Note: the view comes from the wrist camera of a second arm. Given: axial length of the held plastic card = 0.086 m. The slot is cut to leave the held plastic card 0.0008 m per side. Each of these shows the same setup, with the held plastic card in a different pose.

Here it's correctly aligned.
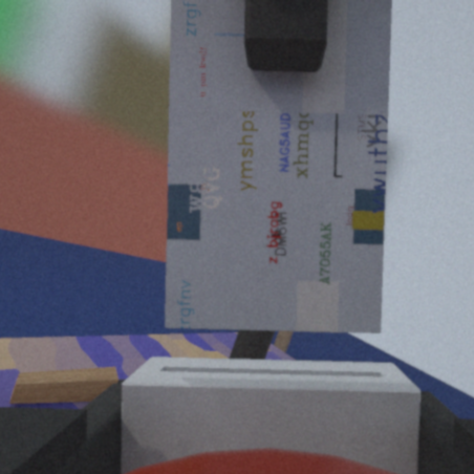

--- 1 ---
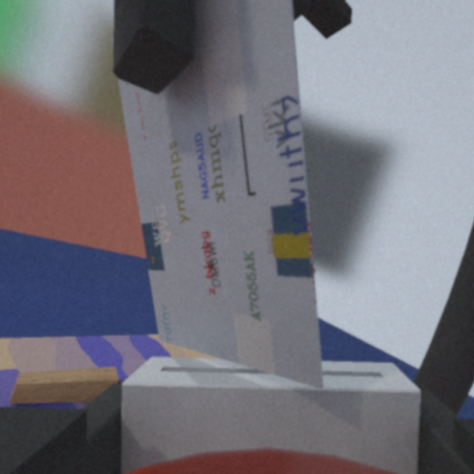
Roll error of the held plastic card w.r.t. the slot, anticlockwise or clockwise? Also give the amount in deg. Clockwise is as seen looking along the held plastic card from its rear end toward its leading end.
34 degrees clockwise
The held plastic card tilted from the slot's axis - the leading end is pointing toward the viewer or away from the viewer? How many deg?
5 degrees away
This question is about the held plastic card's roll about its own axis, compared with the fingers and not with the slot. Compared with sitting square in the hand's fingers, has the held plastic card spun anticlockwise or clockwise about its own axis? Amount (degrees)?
11 degrees anticlockwise
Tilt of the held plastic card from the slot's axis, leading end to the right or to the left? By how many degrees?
8 degrees right
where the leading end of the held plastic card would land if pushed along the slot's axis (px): [223, 370]

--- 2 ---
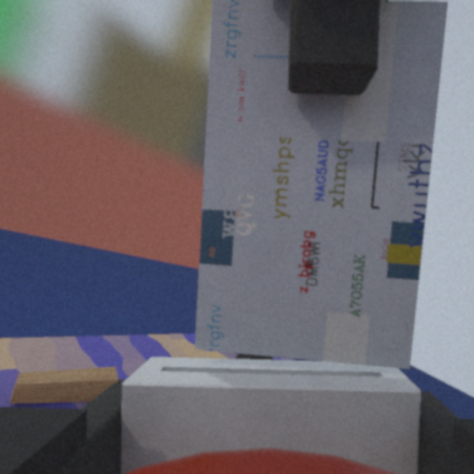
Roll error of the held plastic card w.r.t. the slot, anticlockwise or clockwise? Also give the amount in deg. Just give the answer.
3 degrees clockwise
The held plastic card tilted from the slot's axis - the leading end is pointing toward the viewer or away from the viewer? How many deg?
2 degrees away
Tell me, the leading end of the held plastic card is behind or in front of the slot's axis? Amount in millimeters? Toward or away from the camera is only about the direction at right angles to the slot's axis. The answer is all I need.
1 mm behind
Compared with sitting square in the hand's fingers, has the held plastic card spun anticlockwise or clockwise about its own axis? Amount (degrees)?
3 degrees clockwise
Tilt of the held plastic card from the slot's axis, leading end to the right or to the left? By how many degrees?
3 degrees left
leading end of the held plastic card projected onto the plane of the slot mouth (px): [299, 371]

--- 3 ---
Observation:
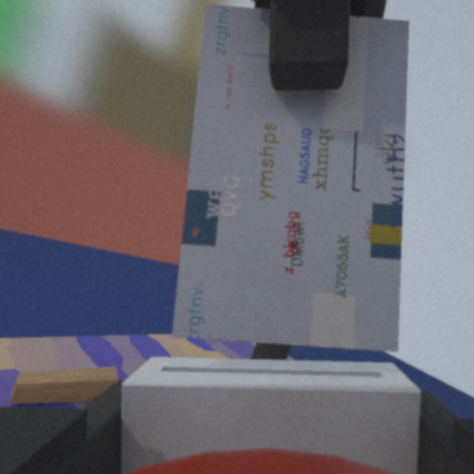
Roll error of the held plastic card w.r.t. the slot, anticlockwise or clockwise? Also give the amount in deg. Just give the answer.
1 degree anticlockwise
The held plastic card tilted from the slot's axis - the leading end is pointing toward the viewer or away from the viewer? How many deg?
6 degrees toward
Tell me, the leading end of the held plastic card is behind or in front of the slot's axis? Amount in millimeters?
3 mm in front
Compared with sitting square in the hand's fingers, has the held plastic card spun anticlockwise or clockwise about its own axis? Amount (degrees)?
5 degrees anticlockwise
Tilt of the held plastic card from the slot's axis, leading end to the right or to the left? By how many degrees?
2 degrees left
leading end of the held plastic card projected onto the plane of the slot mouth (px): [284, 378]

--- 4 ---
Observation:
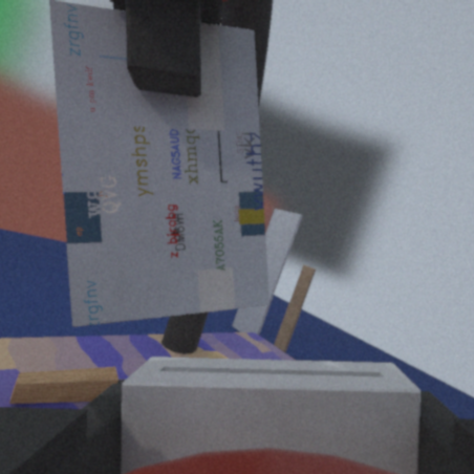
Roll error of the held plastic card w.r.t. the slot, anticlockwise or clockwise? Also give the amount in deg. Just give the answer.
15 degrees anticlockwise
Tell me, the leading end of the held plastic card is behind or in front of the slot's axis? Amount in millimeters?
16 mm behind
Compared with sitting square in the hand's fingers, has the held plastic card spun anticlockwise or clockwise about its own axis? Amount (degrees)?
0 degrees
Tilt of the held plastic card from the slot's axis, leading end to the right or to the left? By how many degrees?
5 degrees right
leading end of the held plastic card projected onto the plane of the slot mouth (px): [179, 351]

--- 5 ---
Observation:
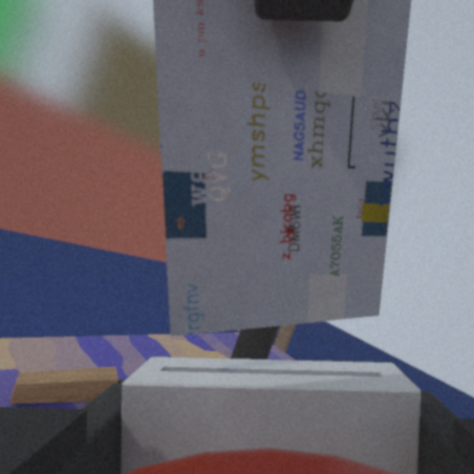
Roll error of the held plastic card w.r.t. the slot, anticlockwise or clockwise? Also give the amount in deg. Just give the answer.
15 degrees anticlockwise
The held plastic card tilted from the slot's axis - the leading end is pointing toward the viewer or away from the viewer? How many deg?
10 degrees away
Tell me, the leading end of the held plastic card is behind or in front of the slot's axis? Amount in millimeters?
0 mm
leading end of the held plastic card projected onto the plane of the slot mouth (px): [283, 371]

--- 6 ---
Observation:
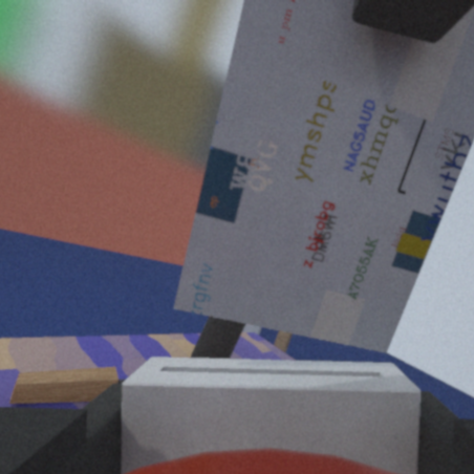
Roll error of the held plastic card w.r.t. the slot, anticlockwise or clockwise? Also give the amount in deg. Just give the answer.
8 degrees anticlockwise
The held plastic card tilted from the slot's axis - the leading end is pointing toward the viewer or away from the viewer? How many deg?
10 degrees away
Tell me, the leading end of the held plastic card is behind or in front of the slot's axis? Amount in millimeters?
2 mm in front
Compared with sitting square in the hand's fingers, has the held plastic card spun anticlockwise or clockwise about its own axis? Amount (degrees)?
1 degree anticlockwise
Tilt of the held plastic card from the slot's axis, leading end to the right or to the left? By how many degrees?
15 degrees left
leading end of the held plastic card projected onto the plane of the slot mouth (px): [286, 376]

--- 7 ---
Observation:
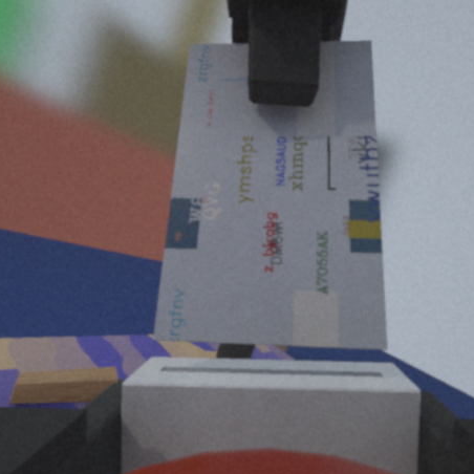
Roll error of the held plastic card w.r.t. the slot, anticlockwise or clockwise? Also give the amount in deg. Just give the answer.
3 degrees clockwise
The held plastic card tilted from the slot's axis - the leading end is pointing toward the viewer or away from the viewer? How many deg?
13 degrees toward
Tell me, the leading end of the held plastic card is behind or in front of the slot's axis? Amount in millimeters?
5 mm in front
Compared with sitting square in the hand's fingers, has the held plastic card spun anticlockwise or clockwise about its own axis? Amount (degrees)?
7 degrees clockwise
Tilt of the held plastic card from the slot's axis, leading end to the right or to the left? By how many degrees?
1 degree left
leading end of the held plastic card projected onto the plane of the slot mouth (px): [266, 382]
